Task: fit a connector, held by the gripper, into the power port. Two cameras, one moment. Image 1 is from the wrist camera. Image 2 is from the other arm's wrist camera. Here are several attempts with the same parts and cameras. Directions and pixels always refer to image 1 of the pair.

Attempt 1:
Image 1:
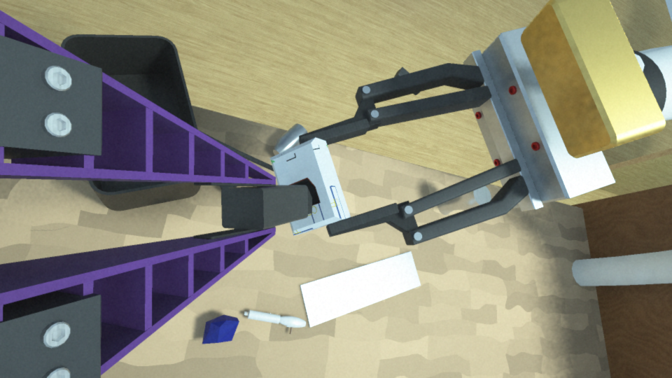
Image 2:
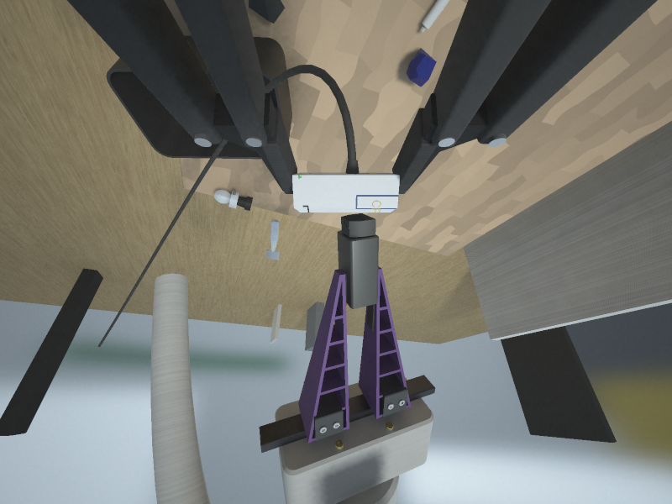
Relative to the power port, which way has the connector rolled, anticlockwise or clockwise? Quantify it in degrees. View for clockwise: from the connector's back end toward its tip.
Clockwise, 20 degrees

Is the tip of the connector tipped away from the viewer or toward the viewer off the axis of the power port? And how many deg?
0 degrees

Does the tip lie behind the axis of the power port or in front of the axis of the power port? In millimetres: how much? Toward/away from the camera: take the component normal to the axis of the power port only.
In front, 0.5 mm
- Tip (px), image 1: [298, 200]
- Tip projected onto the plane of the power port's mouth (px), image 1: [303, 199]

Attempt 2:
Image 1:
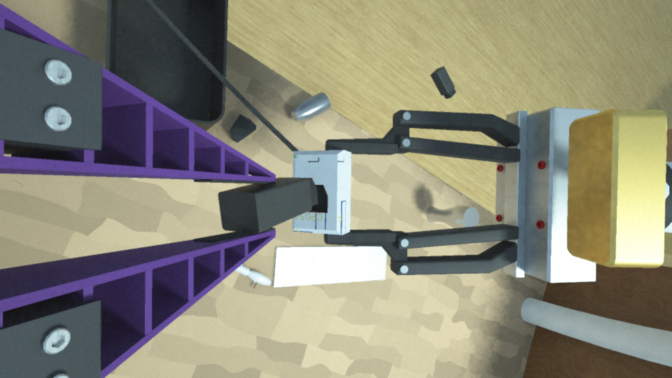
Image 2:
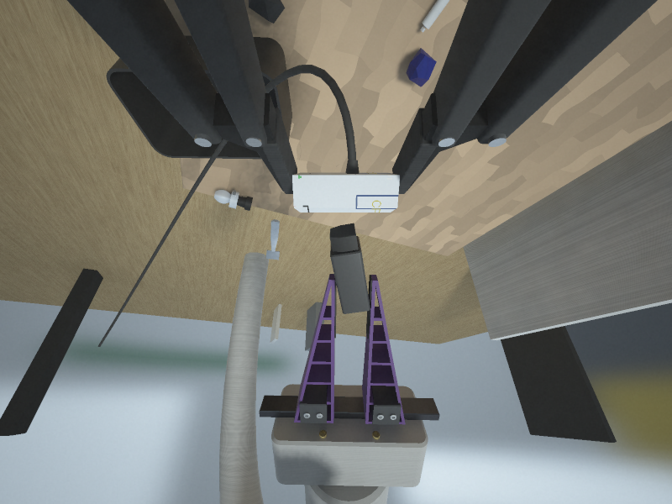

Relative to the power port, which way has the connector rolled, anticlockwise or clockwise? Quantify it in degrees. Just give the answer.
Anticlockwise, 1 degree

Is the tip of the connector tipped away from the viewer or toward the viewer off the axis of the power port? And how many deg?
Toward, 10 degrees

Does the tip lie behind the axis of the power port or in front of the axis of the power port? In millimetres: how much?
In front, 0.7 mm
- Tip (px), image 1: [304, 190]
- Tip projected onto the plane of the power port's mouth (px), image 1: [313, 190]

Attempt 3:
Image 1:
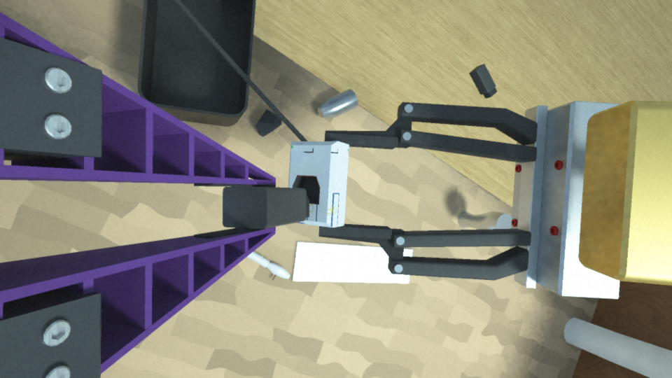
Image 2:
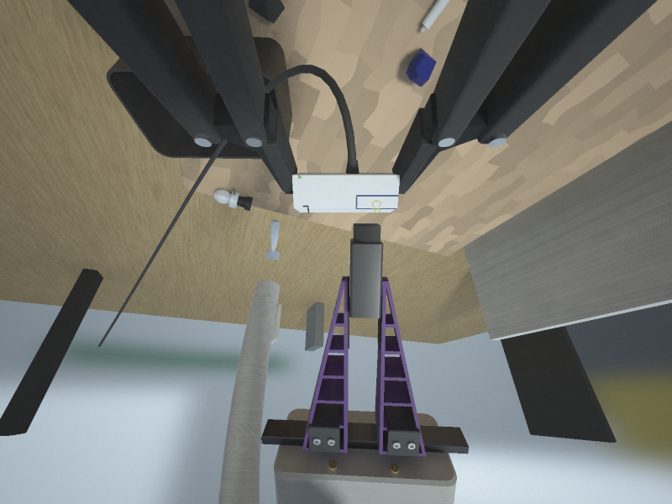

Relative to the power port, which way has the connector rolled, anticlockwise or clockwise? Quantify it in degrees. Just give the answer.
Anticlockwise, 3 degrees

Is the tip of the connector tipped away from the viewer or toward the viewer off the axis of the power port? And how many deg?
Away, 9 degrees

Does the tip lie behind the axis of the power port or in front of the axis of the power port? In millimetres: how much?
Behind, 0.7 mm
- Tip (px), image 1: [295, 203]
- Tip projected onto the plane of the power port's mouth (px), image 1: [304, 203]
